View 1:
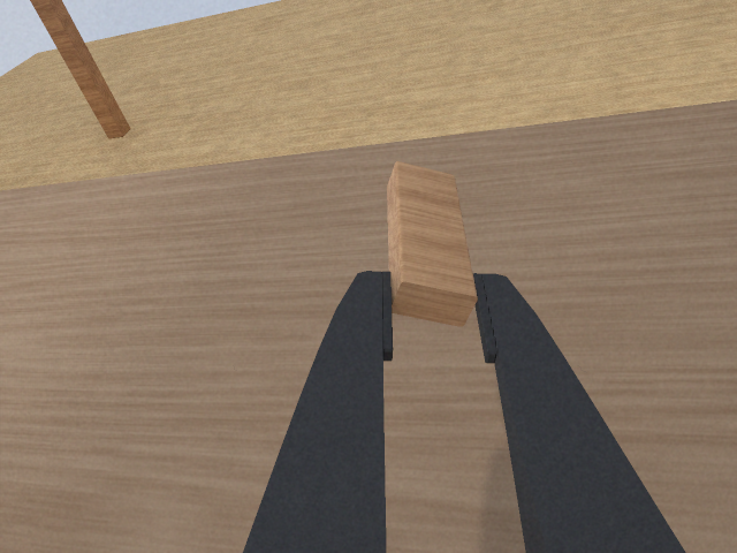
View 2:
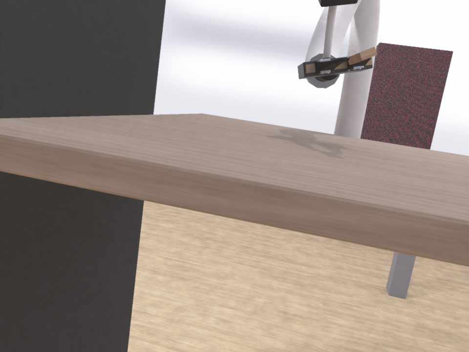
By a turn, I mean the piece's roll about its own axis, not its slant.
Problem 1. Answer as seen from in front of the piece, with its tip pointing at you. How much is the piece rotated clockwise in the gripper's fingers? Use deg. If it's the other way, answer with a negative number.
-14

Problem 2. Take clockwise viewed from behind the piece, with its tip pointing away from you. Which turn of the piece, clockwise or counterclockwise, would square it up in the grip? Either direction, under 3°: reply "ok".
Counterclockwise

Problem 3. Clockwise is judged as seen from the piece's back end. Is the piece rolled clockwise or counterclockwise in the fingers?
Clockwise

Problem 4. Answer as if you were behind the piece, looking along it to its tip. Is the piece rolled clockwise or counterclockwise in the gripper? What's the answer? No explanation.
Clockwise
